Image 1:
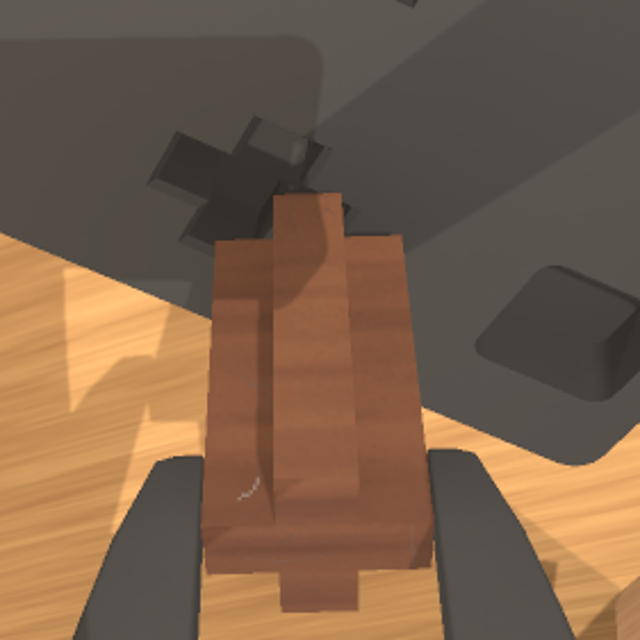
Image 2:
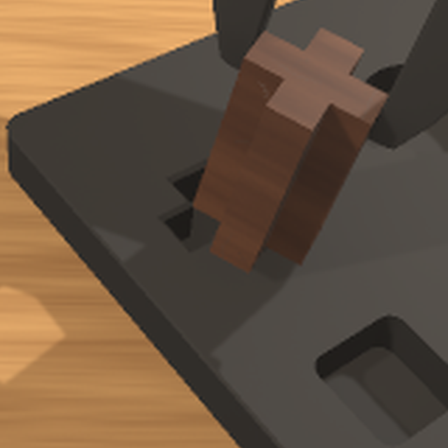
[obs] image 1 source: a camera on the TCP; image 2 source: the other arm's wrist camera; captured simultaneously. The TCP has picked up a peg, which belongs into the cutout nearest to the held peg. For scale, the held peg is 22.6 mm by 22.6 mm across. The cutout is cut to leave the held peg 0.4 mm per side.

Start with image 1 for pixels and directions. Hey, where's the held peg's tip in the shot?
(309, 261)
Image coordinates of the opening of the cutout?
(252, 197)
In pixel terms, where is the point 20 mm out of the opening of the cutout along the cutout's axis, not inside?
(224, 322)
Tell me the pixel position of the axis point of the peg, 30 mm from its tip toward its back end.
(315, 475)
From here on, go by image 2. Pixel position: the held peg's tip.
(255, 221)
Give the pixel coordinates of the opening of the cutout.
(226, 208)
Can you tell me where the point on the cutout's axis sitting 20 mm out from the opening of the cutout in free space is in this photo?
(237, 133)
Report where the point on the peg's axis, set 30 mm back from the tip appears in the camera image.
(302, 111)
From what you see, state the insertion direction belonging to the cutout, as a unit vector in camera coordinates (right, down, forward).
[-0.11, 0.67, 0.73]
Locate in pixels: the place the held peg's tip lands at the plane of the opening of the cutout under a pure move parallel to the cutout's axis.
(251, 240)
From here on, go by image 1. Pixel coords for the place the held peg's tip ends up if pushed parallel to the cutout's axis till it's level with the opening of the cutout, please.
(314, 230)
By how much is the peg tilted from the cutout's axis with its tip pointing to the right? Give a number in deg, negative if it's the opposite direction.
-8
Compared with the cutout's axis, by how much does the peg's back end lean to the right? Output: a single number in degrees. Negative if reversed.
8
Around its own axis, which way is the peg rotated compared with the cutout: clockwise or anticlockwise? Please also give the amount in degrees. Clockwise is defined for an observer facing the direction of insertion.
Anticlockwise, 26 deg
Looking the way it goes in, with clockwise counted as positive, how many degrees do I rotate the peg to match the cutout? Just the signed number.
+26
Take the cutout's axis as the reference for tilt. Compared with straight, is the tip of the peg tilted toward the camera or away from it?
The tip is tilted 2° away from the camera.
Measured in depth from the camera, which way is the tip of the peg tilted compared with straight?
Away from the camera
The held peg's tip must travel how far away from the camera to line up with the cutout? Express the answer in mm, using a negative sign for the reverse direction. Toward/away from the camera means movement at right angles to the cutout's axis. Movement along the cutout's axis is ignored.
-3.5
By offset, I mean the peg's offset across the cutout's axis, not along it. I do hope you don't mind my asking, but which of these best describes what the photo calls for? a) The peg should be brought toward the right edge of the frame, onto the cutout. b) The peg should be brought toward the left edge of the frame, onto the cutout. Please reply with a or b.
b
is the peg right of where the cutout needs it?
yes
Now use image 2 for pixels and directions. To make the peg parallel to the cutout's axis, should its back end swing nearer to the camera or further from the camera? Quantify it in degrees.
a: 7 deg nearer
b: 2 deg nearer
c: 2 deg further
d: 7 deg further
c
